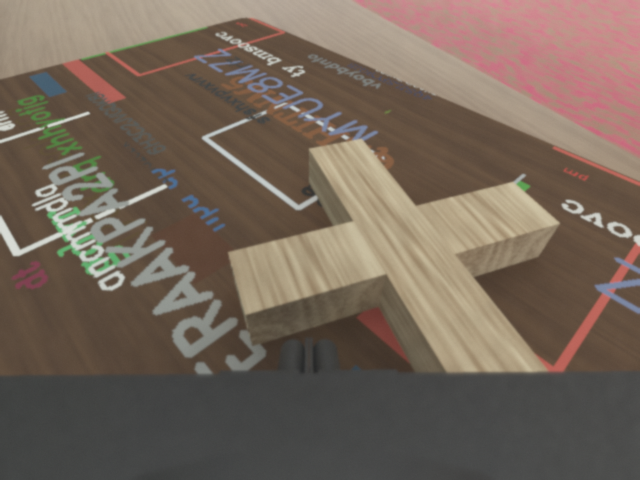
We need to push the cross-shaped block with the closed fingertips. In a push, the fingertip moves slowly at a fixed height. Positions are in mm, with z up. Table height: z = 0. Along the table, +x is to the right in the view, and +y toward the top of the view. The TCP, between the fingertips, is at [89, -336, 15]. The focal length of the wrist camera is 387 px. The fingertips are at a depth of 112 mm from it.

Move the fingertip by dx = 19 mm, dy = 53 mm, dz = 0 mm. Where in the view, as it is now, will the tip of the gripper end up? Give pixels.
[360, 232]

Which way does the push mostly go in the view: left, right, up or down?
up

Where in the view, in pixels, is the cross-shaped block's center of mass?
[397, 254]

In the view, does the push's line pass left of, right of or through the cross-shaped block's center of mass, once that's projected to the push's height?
Left of it

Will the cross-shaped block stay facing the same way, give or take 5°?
No.

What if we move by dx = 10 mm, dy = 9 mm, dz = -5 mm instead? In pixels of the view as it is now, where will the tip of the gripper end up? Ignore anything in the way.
[342, 340]

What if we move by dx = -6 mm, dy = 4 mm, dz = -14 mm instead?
[290, 370]

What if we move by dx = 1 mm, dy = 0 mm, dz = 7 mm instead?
[313, 349]

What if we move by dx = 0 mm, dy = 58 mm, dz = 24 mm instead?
[312, 174]
